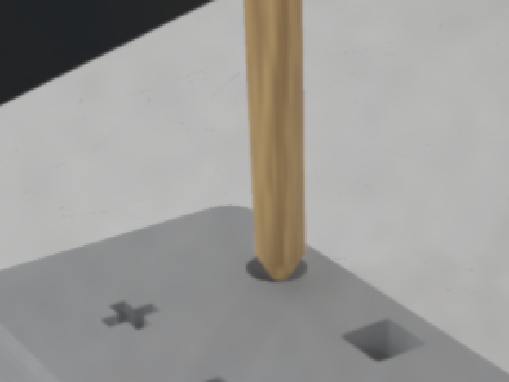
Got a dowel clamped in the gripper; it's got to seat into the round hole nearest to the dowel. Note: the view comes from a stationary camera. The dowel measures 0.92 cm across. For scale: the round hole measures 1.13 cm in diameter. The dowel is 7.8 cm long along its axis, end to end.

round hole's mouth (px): (276, 267)
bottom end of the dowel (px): (280, 273)
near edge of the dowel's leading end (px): (280, 279)
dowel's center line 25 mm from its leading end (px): (277, 156)
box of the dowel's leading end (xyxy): [269, 266, 291, 279]
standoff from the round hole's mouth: 0 mm
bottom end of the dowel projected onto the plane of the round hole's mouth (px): (280, 275)
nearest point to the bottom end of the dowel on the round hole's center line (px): (276, 265)
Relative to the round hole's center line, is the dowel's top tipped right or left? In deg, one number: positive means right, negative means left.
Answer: -1.5
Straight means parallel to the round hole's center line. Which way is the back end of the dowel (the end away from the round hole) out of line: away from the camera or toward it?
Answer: Toward it
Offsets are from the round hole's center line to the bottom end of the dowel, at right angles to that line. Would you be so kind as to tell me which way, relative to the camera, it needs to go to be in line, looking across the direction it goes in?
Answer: Away from the camera
